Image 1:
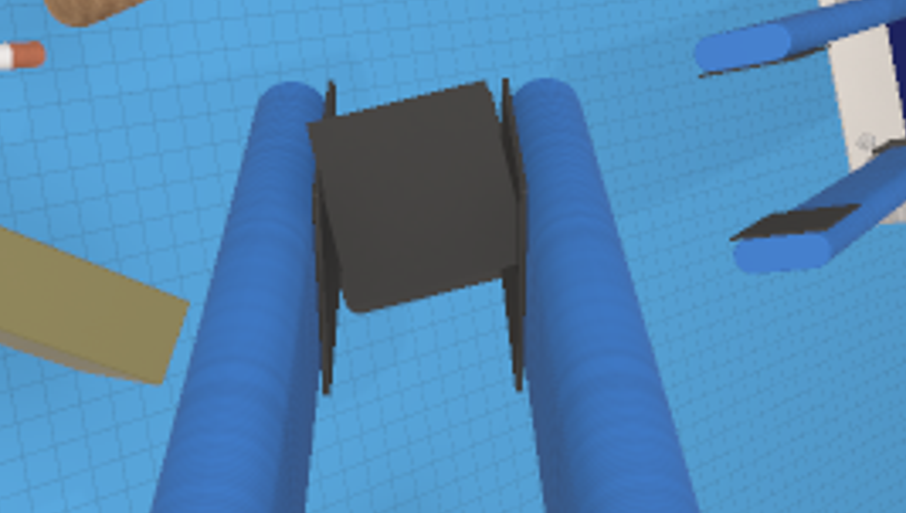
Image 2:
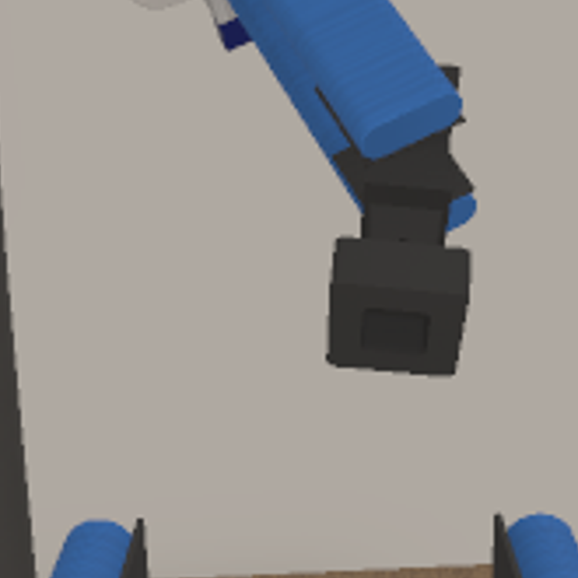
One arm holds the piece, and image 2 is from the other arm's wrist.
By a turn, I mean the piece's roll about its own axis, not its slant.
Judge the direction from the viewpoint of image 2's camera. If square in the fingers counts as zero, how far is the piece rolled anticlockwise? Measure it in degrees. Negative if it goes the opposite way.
-13

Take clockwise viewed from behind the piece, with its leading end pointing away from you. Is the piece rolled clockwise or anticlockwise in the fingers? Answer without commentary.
anticlockwise

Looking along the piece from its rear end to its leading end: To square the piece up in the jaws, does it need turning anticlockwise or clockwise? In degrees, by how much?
clockwise, 13°

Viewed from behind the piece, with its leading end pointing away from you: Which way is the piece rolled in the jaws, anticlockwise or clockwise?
anticlockwise
